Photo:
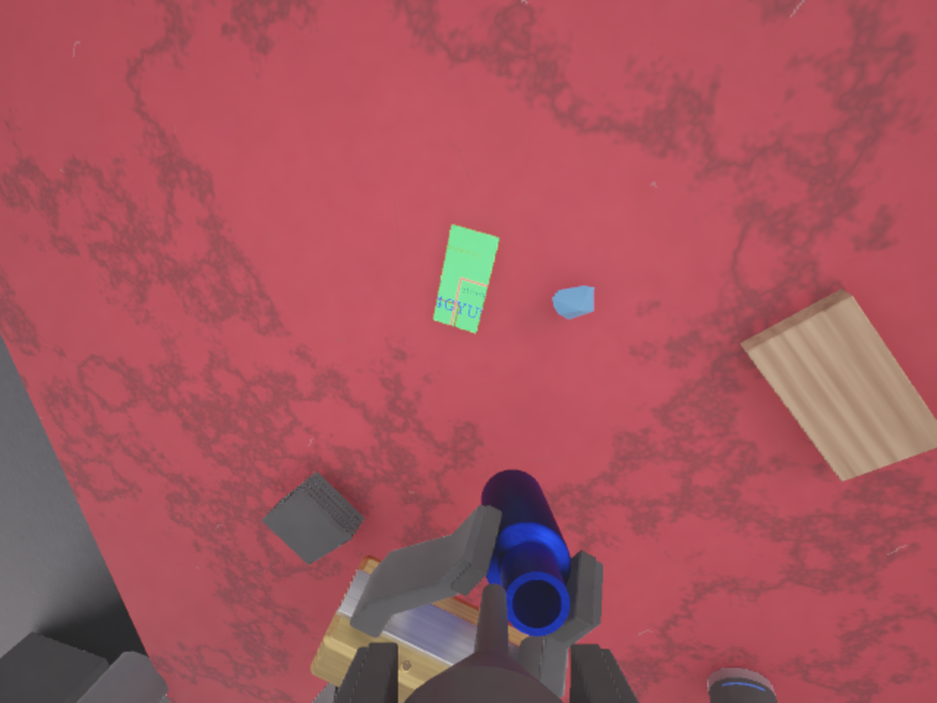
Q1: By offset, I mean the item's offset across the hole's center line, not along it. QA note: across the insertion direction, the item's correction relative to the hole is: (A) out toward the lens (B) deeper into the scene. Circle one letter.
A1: B
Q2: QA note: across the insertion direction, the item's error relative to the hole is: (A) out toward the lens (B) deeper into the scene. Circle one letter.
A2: A
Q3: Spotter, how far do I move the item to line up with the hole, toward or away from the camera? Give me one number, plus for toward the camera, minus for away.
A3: -5.3 mm
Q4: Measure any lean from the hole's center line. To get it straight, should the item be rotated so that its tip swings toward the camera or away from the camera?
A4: Away from the camera
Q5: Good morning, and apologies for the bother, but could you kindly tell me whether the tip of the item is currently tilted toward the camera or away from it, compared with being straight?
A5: Toward
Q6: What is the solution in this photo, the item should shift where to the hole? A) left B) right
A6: B
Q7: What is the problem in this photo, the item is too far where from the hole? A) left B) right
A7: A
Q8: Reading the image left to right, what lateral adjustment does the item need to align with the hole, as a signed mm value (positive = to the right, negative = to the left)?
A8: +13.0 mm
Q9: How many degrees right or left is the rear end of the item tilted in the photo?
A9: 5° left.
